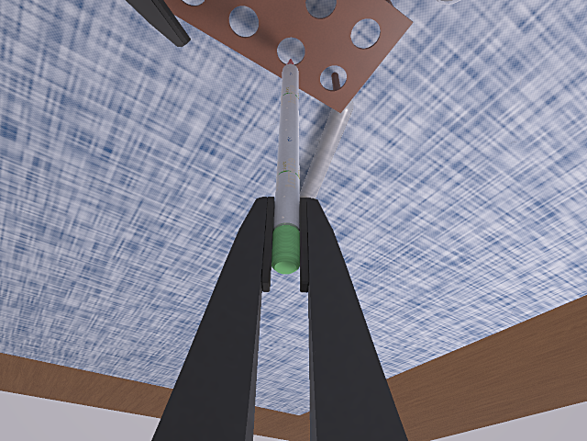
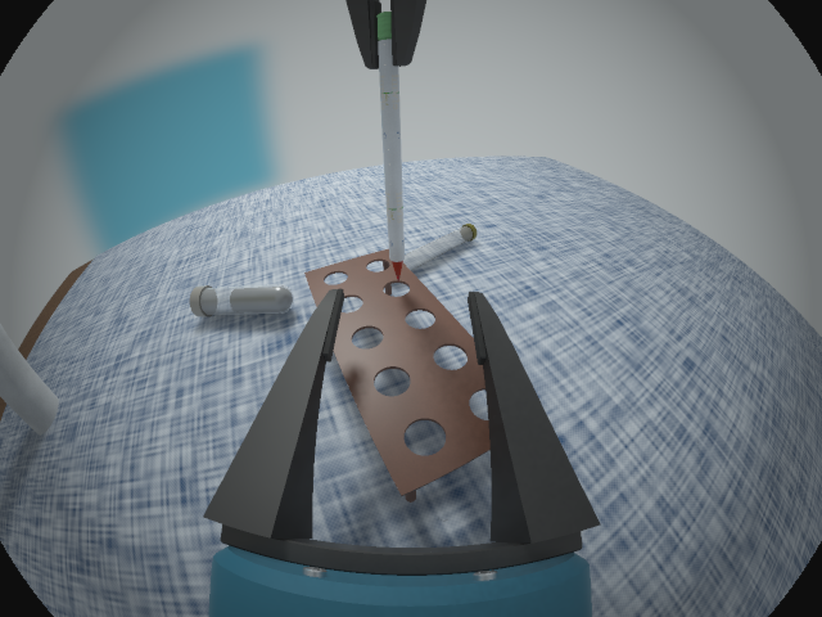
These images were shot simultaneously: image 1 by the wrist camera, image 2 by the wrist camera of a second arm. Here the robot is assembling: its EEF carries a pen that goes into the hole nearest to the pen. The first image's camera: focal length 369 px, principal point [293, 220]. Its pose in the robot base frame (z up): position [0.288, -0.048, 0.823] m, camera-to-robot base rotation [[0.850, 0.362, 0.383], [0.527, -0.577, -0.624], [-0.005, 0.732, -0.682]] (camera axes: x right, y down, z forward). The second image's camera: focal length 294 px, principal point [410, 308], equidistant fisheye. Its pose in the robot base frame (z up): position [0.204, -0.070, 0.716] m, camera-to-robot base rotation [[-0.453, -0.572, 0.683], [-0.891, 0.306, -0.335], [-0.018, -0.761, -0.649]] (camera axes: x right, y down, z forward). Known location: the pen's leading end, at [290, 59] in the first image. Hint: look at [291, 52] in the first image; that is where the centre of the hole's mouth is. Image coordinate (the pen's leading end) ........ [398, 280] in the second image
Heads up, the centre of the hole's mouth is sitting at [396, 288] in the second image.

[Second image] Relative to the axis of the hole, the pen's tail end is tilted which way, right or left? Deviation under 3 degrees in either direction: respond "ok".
ok
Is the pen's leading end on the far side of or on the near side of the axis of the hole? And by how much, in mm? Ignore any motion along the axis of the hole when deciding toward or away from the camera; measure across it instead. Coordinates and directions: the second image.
far side, 1.7 mm
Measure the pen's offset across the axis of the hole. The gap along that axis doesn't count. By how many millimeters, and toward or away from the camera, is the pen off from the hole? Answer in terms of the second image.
1.7 mm away from the camera.
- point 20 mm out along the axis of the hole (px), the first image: [290, 68]
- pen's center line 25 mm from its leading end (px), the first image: [290, 80]
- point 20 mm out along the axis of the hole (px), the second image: [394, 258]
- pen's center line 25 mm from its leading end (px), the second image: [396, 242]
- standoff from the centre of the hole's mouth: 4.3 mm
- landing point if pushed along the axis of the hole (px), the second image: [398, 286]
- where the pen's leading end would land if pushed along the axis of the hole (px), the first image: [290, 56]
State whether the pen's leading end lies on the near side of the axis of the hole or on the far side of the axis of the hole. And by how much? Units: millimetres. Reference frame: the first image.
far side, 2.2 mm
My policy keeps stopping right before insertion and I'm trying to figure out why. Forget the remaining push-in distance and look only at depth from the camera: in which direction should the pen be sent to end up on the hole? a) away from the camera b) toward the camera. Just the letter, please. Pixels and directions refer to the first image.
b
